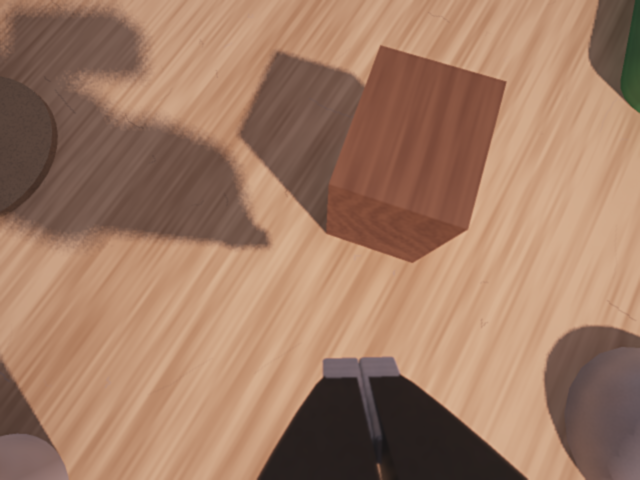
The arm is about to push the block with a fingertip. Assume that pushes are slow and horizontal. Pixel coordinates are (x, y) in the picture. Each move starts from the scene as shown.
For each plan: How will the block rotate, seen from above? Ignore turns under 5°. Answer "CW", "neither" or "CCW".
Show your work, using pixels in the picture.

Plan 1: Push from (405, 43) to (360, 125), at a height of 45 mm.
Center of mass: (399, 172)
Looking along the push, its line passes 22 mm right of the center of mass.
Pushing on the right turns it counterclockwise.
Answer: CCW

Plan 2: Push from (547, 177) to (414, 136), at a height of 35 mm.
Center of mass: (399, 172)
Looking along the push, its line passes 16 mm right of the center of mass.
Pushing on the right turns it counterclockwise.
Answer: CCW
